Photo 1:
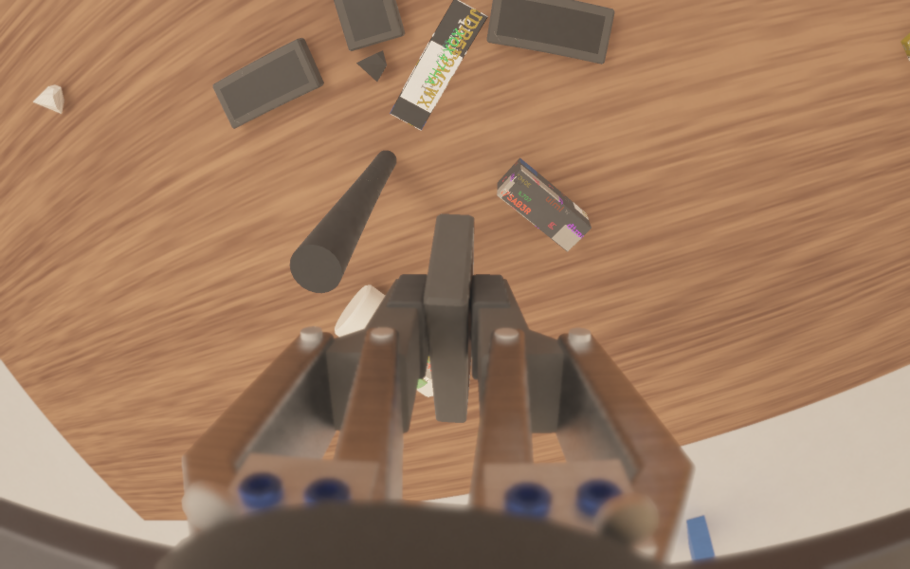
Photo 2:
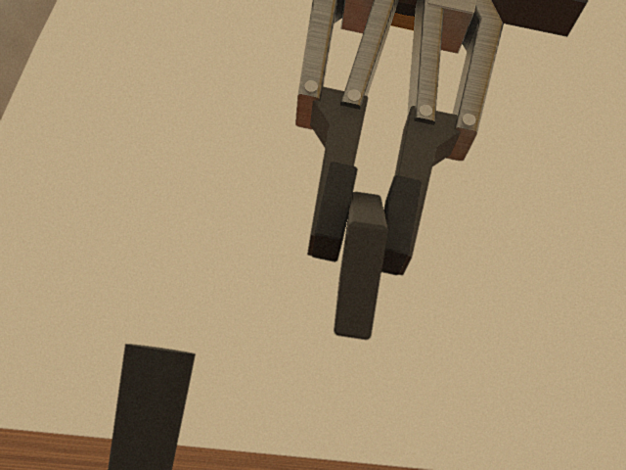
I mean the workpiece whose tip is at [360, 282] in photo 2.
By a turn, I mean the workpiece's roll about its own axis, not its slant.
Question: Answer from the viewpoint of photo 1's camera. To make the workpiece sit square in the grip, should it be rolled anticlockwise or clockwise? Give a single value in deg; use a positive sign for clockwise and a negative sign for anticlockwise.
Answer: -4
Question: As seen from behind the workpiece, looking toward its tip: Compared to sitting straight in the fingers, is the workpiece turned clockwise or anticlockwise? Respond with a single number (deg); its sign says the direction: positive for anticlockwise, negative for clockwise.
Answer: -4
